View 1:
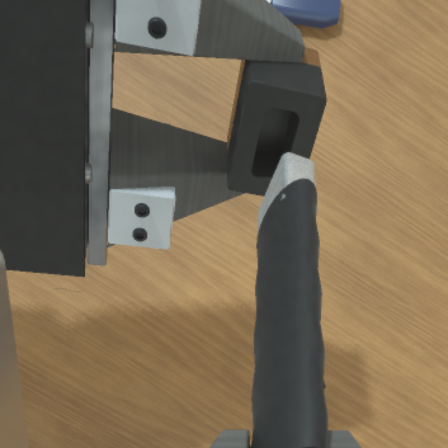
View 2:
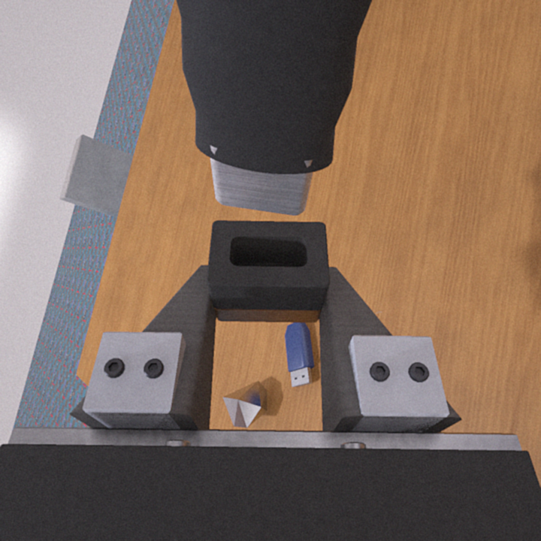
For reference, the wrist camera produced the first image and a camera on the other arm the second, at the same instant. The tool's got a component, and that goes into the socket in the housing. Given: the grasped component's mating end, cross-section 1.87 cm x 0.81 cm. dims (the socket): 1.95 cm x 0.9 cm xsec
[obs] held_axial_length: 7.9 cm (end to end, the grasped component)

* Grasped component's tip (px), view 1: (285, 188)
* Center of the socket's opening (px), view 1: (274, 146)
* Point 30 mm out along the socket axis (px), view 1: (280, 220)
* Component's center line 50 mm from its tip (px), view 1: (286, 349)
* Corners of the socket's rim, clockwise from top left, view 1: (265, 105), (301, 113), (282, 183), (249, 176)
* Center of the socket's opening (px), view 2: (268, 251)
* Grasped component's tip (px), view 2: (261, 195)
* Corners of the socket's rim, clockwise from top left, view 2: (231, 236), (306, 237), (308, 267), (228, 266)
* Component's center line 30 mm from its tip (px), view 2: (267, 63)
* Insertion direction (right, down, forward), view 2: [-0.01, 0.49, 0.87]
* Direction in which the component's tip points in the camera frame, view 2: [-0.05, 0.45, 0.89]
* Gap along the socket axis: 1.96 cm
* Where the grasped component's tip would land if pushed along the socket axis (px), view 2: (262, 246)
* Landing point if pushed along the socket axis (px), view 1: (281, 141)

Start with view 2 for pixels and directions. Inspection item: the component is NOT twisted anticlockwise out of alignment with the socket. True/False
True

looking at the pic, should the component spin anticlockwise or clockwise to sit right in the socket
anticlockwise

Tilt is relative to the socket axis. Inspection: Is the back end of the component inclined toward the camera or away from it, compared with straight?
The back end is inclined 3° toward the camera.

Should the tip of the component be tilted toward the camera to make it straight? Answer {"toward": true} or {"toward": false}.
{"toward": true}

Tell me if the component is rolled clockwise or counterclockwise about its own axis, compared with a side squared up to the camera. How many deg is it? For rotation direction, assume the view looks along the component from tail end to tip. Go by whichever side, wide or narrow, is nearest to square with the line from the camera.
Clockwise, 7 deg

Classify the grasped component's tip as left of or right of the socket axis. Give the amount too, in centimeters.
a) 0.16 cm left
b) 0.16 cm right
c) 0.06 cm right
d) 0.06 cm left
a

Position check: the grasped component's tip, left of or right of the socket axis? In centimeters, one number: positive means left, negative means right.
0.16

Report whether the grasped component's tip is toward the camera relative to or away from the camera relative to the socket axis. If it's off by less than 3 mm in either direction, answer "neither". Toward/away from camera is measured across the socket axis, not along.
neither

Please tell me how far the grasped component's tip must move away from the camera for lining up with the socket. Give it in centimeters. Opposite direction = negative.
-0.14

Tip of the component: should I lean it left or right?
Right.

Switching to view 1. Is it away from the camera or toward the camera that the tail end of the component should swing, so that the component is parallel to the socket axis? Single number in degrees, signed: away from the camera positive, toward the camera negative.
-1
